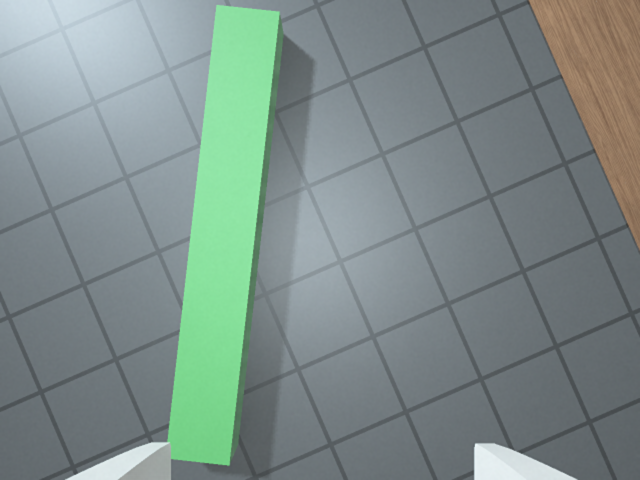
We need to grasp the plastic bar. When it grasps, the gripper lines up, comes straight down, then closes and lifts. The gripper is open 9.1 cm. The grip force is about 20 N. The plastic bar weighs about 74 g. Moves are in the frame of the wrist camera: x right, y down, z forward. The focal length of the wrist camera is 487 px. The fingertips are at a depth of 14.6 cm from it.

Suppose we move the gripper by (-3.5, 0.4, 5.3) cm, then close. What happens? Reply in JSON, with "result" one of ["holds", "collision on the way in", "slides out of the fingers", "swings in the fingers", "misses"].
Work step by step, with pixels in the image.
Open fingertips: (125, 414) and (348, 415)
Their height above the table: 0.6 cm
Way in: clear.
The fingers overlap it by 1.4 cm from their tips.
Width at the pads: 2.5 cm
Once gripped, the pads press on it head-on.
Weight: about 74 g
Center of mass: (227, 234), 7.4 cm horizontally from the middle of where it's gripped
The pads can hold that.
Answer: {"result": "holds"}
